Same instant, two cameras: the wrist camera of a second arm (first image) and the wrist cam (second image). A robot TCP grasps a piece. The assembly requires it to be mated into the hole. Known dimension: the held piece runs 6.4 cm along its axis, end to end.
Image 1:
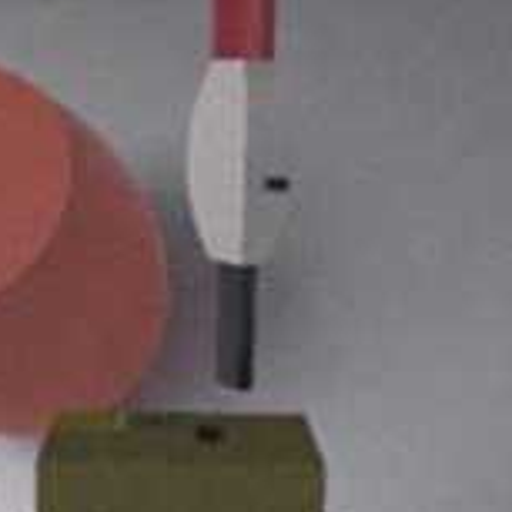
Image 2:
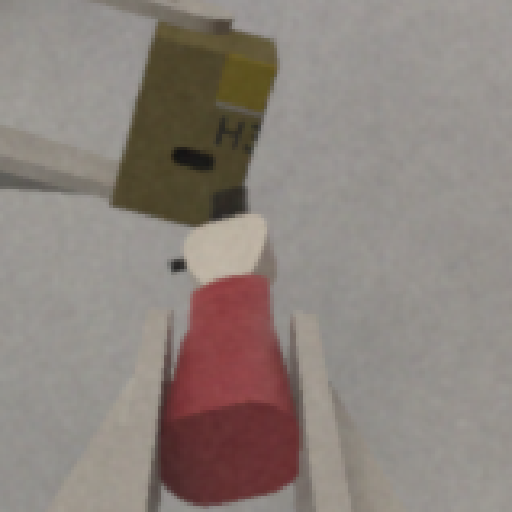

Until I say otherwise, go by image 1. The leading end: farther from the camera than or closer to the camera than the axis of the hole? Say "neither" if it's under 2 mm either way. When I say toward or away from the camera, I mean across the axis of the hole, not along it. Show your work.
Image 1: leading end at [234, 385], hole at [209, 433]
Image 2: leading end at [230, 194], hole at [193, 159]
Let g be the gap along the axis, d the offset away from image 1's camera, and s the offset to the right in image 1
s ≈ 2.3 mm
In image 1 it looks 4.8 mm out along the axis: 0.96 g + 0.28 d = 4.8
In image 2 it looks 5.5 mm across the axis (right is positive): 0.98 d - 0.21 s = 5.5
Solving: g = 3.2 mm, d = 6.1 mm
=> farther
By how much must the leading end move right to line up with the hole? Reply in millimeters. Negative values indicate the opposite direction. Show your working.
Leading end at [234, 385], hole at [209, 433]
Gap along the axis ≈ 3.2 mm
Pushed straight in, it lands at [233, 416]
Its miss has a component of 23.4 px right
Scale that way ≈ 10.27 px/mm
Offset = 23.4 / 10.27 = 2.3 mm
=> -2.3
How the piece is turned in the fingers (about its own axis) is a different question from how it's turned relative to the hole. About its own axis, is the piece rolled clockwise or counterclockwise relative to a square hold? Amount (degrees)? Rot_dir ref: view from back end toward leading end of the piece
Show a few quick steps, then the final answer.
Across its leading end, its midline runs from [225, 386] to [242, 384]
Square in the fingers, that would run from [224, 386] to [244, 385]
So it's rolled about 16° counterclockwise
=> counterclockwise, 16°
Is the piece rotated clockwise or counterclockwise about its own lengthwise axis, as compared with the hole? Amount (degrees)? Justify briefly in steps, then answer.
Across its leading end, its midline runs from [225, 386] to [242, 384]
Matched to the hole, that would run from [224, 385] to [244, 385]
So it's rolled about 30° counterclockwise
=> counterclockwise, 30°
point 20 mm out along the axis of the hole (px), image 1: [213, 222]
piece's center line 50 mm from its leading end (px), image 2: [230, 374]
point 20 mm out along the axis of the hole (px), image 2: [188, 211]
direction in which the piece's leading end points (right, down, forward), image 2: [0.00, -0.34, 0.94]
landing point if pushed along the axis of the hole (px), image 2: [230, 186]
